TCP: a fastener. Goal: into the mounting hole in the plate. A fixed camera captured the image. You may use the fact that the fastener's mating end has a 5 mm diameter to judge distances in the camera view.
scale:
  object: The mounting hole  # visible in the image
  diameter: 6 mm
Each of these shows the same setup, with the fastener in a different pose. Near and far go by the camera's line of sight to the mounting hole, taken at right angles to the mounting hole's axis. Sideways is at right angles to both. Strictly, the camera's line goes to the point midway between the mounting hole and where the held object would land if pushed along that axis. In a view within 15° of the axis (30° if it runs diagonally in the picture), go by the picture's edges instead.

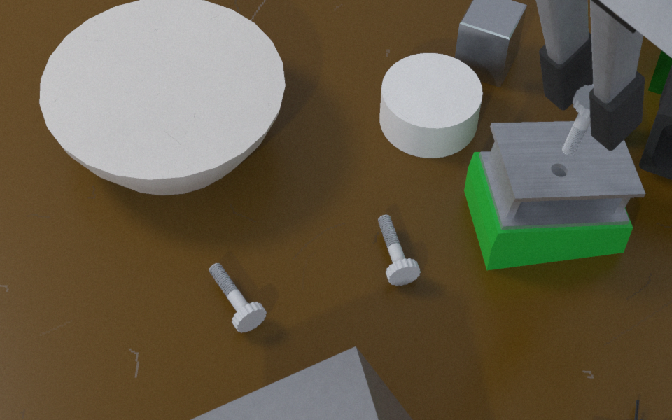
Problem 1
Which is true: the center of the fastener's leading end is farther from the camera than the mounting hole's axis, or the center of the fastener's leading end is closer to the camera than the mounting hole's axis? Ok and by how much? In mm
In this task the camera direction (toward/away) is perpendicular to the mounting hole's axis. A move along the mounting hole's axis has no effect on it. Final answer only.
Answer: 0.0 mm
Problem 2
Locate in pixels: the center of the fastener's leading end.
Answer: [568, 150]
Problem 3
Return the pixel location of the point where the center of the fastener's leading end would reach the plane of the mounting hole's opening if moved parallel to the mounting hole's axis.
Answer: [559, 170]

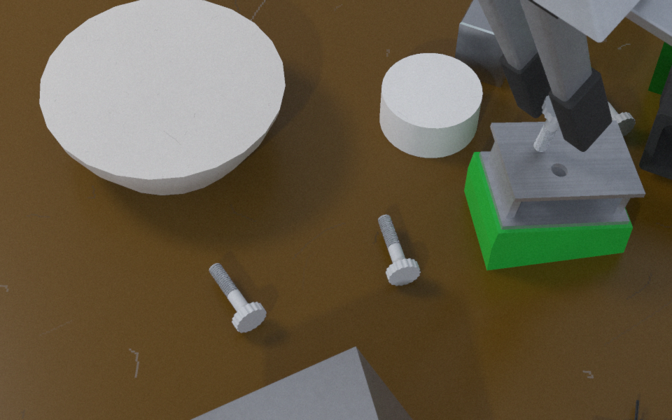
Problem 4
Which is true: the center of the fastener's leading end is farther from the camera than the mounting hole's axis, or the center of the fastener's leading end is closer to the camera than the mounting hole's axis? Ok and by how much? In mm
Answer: farther, 5.0 mm
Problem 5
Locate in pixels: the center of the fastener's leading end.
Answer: [540, 146]
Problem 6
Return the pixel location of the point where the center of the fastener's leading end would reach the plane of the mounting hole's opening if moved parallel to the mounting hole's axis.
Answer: [538, 149]

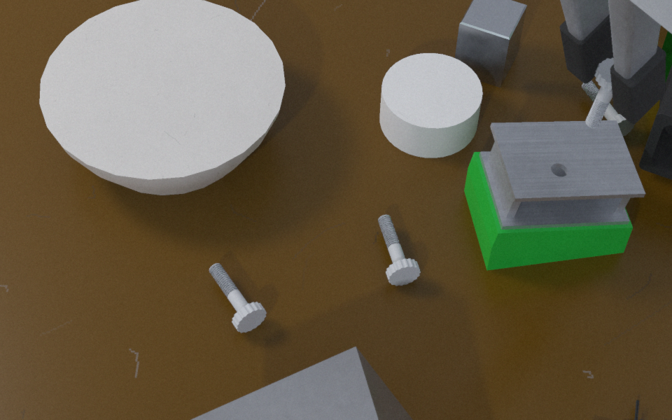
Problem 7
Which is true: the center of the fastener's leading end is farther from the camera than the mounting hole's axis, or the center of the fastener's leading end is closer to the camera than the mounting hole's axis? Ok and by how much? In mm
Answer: farther, 10.3 mm
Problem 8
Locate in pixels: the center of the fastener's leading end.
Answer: [592, 122]
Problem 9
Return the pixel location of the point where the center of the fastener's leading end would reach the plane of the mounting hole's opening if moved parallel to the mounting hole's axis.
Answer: [576, 154]

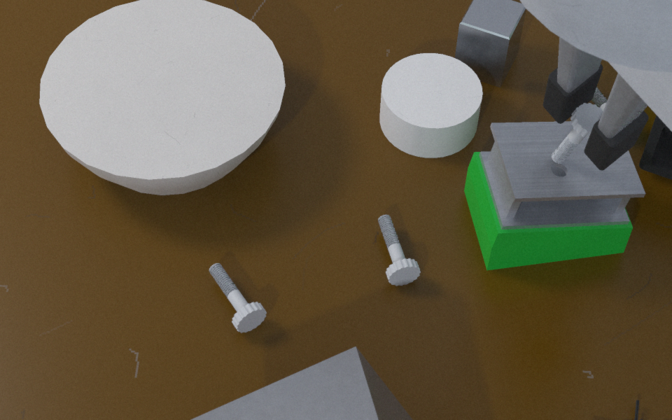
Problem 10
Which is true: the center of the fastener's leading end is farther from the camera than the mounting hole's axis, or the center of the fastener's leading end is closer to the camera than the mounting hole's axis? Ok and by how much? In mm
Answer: farther, 3.3 mm
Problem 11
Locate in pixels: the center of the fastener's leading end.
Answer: [557, 157]
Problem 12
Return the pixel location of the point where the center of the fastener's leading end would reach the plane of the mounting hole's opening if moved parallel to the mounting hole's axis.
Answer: [556, 161]

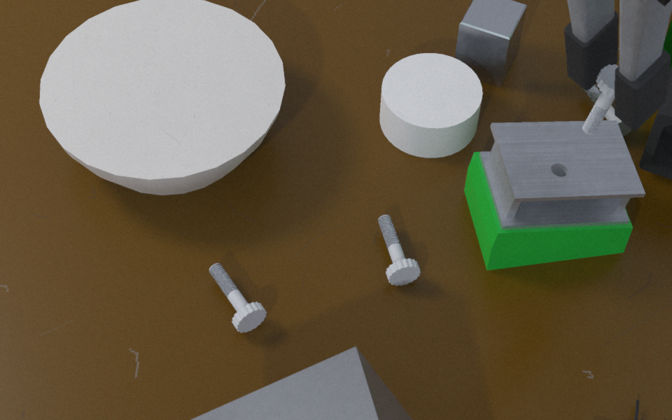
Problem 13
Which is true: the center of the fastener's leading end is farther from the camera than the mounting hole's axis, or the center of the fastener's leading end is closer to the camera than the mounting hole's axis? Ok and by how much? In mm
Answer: farther, 7.1 mm
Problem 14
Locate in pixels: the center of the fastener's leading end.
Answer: [589, 129]
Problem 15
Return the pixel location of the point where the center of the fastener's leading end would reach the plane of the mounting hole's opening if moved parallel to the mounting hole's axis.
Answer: [573, 160]

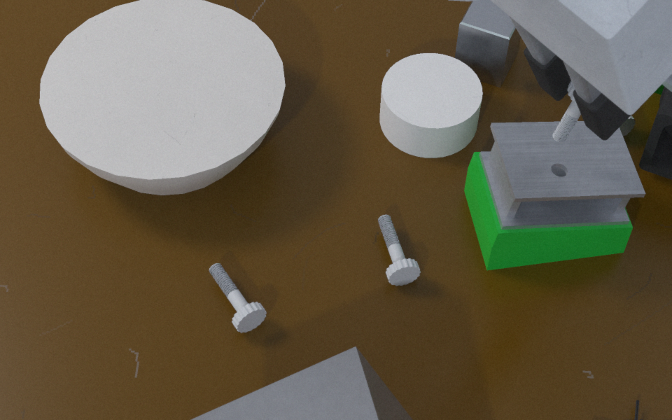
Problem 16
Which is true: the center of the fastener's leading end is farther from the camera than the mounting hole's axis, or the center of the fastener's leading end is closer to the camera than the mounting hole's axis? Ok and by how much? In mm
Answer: farther, 3.4 mm
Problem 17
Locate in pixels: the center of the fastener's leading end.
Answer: [559, 137]
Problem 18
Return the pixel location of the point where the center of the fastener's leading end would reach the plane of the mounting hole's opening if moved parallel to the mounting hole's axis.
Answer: [549, 157]
